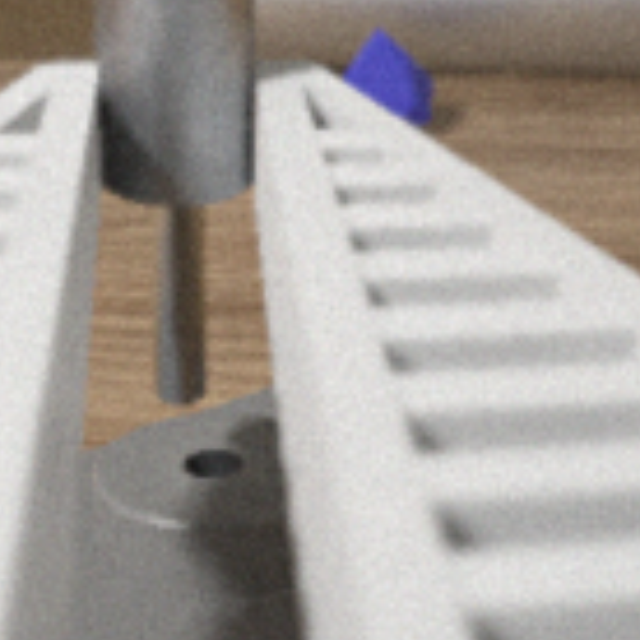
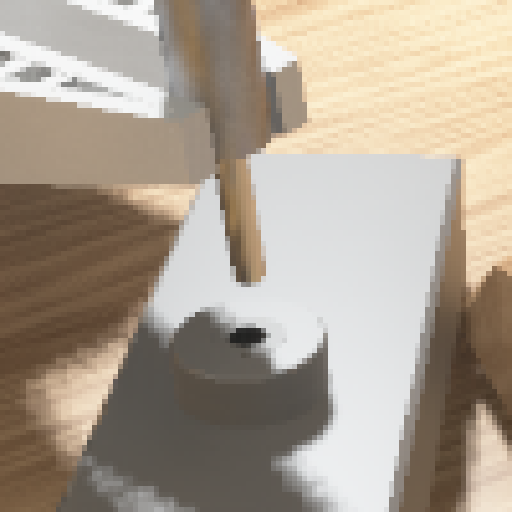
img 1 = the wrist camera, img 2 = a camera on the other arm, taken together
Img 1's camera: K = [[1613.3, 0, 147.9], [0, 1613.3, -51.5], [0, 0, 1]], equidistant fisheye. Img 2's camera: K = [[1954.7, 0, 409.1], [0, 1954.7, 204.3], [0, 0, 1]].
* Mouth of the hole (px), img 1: (212, 464)
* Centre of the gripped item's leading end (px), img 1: (180, 397)
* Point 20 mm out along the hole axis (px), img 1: (201, 221)
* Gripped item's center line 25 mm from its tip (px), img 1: (176, 82)
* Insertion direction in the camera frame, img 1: [0.05, 0.98, 0.18]
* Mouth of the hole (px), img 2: (248, 336)
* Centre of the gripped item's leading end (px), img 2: (251, 279)
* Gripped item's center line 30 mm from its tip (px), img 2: (210, 43)
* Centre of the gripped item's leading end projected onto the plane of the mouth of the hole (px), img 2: (255, 326)
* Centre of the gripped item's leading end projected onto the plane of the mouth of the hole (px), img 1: (184, 471)
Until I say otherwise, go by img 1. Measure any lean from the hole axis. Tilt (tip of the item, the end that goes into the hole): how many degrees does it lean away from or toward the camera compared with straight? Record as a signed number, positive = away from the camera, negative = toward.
4.5°
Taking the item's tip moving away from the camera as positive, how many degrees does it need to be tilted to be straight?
-4.5°
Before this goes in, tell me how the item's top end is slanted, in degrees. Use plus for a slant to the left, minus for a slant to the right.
-2.0°
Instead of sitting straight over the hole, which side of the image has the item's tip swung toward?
Left
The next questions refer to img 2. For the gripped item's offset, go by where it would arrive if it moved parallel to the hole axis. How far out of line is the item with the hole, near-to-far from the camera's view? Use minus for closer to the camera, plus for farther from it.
+2.2 mm
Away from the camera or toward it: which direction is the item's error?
Away from the camera.
